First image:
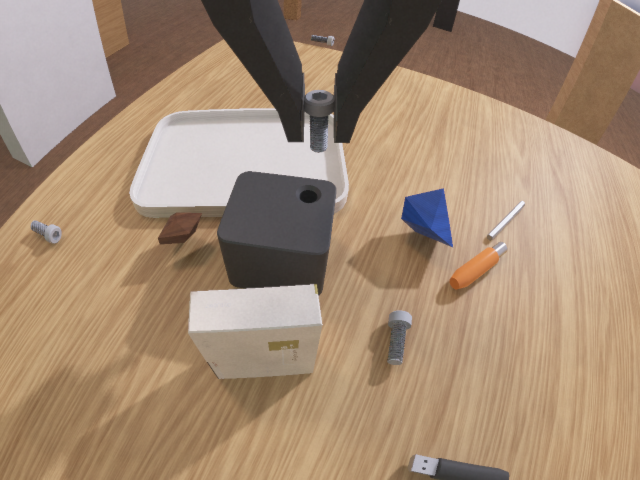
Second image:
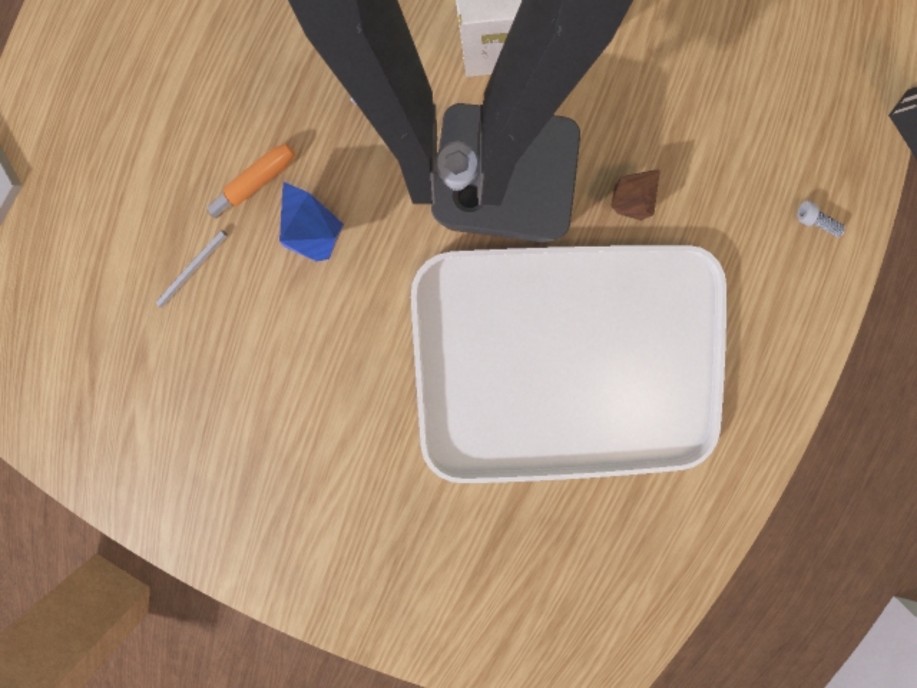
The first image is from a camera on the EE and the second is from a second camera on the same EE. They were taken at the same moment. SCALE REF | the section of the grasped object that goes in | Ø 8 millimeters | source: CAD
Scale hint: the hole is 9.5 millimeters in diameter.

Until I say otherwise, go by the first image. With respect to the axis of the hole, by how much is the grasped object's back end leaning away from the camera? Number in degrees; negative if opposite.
-1
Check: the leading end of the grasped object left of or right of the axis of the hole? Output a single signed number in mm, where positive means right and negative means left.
3.0
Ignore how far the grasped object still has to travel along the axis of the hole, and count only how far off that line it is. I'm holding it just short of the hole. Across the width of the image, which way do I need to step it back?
To the left.
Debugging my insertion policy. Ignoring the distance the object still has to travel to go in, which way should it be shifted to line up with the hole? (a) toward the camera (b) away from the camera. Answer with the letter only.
b
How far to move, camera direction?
1.5 mm away from the camera.
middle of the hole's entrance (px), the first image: (308, 193)
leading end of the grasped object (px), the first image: (318, 147)
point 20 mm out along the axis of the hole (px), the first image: (310, 164)
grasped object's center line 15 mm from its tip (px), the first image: (319, 120)
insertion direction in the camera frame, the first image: [-0.07, 0.60, 0.80]
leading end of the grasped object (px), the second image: (457, 178)
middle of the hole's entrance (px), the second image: (469, 195)
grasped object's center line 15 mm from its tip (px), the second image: (457, 170)
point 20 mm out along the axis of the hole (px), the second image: (467, 188)
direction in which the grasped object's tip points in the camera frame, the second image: [0.00, -0.15, 0.99]
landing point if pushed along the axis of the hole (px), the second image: (461, 191)
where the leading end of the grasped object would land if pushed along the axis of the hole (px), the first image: (314, 196)
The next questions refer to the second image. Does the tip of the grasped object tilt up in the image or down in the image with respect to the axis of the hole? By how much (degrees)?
1° down
